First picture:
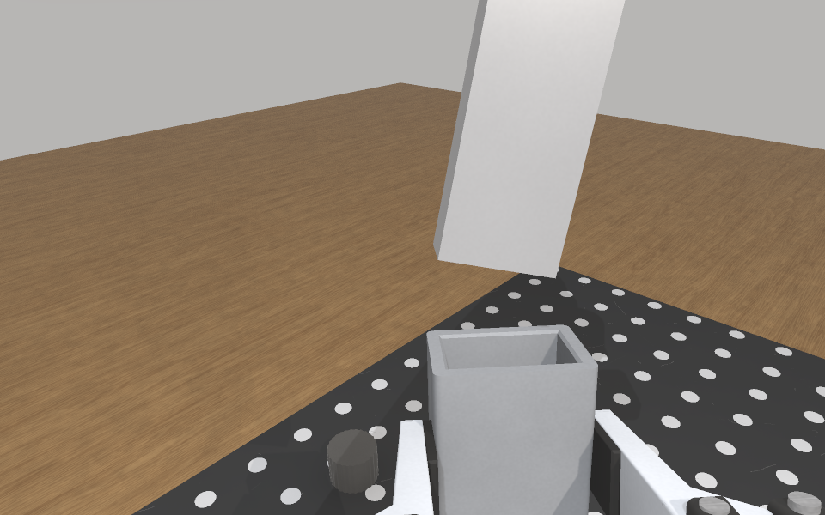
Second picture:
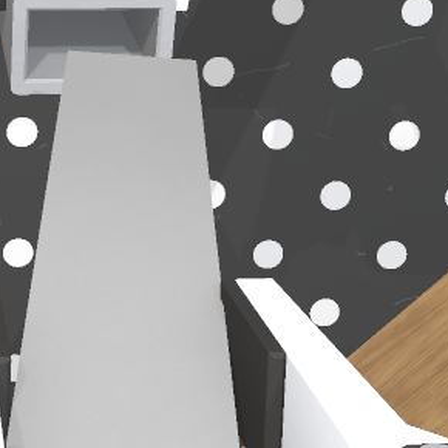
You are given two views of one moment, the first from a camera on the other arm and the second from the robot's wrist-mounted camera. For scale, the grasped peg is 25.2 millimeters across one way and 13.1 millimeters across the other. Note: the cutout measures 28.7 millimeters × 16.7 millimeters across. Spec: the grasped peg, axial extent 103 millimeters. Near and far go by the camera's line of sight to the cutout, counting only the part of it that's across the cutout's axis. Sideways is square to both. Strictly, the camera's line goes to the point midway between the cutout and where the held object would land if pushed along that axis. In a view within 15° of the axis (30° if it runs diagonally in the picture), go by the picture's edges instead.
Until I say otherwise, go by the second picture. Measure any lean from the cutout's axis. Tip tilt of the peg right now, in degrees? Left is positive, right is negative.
-11°
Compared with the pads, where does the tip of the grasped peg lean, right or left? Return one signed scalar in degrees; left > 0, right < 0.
-12
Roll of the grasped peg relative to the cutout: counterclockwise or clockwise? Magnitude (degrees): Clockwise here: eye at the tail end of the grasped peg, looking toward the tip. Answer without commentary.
0°
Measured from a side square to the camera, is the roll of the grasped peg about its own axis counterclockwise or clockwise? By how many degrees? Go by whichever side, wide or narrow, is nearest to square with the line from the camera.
Clockwise, 3°
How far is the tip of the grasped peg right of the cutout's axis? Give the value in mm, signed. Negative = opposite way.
4.0
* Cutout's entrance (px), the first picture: (506, 348)
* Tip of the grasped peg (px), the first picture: (491, 260)
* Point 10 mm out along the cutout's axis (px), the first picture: (507, 307)
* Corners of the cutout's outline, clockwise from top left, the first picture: (441, 336), (557, 330), (579, 361), (448, 367)
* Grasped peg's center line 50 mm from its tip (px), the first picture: (544, 18)
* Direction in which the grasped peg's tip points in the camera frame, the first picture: [-0.17, 0.95, 0.26]
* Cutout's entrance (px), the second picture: (92, 45)
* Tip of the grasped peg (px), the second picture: (129, 84)
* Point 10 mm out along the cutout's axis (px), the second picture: (100, 65)
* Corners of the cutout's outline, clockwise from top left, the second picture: (29, 11), (160, 10), (154, 79), (26, 80)
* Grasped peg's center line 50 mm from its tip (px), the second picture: (125, 228)
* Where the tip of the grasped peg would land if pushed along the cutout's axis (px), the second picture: (110, 40)
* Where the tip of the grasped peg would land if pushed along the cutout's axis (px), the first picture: (490, 351)
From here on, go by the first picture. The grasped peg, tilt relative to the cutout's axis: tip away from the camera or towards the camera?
Towards
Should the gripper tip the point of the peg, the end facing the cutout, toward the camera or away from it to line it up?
Away from it
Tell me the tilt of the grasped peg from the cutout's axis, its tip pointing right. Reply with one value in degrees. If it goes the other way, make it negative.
-11
